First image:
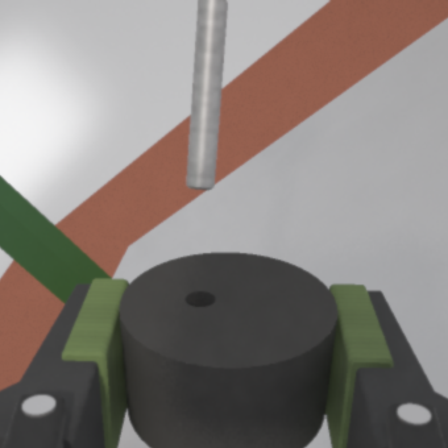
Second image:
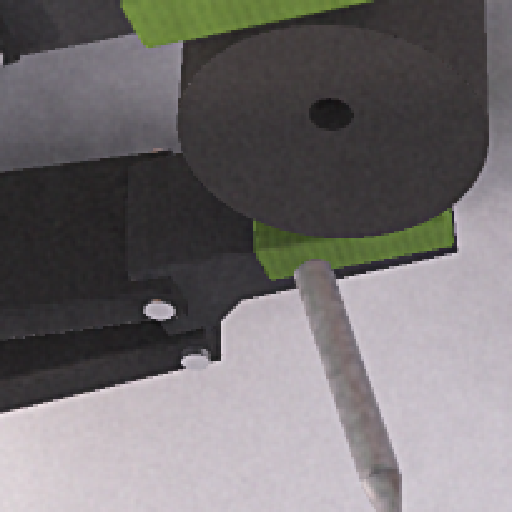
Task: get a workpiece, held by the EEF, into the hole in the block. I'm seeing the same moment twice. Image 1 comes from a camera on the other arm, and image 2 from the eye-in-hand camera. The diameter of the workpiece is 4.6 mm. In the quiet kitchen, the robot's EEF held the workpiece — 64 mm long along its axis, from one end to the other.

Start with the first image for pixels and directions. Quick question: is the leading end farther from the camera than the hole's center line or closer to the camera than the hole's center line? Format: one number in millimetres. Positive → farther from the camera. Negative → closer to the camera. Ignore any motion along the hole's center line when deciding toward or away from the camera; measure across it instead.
-2.0

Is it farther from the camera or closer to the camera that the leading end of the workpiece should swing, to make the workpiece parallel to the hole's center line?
farther

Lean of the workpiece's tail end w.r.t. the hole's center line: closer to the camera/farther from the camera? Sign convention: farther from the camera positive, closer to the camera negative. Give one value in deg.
16.3

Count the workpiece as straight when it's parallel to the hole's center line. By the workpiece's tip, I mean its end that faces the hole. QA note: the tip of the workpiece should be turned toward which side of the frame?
Right
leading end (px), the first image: (200, 188)
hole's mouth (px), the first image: (200, 299)
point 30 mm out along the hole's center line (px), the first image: (199, 139)
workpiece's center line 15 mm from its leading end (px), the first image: (206, 93)
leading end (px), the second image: (311, 268)
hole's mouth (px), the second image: (330, 114)
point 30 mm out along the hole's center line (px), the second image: (326, 320)
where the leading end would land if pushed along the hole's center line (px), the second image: (315, 117)
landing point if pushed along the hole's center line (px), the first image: (200, 304)

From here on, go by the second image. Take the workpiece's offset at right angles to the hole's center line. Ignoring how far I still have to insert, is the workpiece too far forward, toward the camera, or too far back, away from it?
It's too far back.

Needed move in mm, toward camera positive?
0.7 mm
